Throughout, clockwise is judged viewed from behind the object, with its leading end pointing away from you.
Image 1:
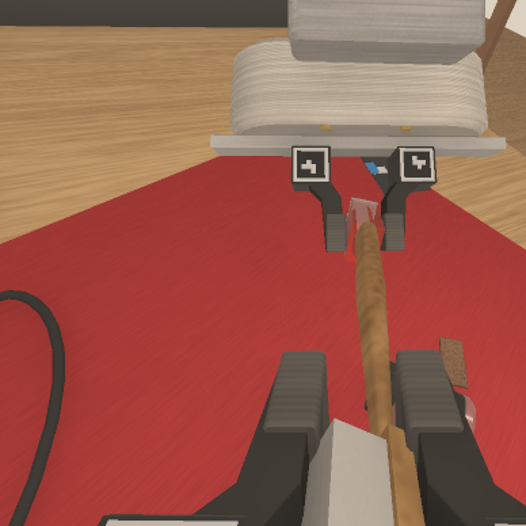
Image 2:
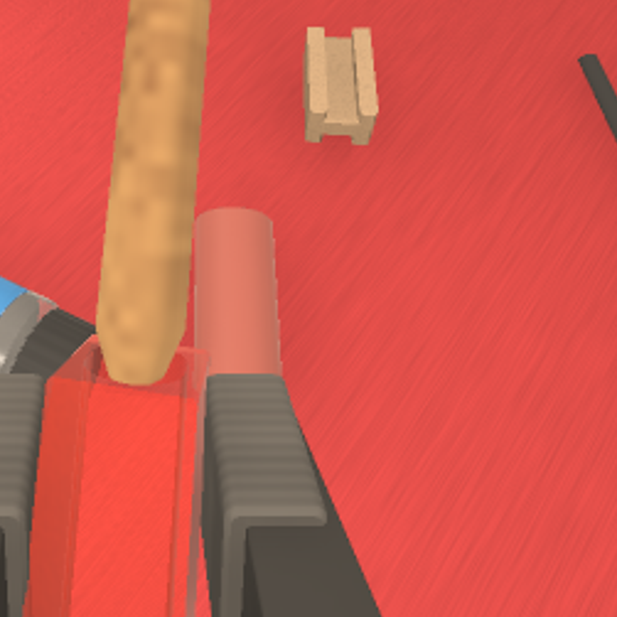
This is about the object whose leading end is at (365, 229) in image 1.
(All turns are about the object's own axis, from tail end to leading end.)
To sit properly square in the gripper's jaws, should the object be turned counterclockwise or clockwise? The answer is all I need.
counterclockwise
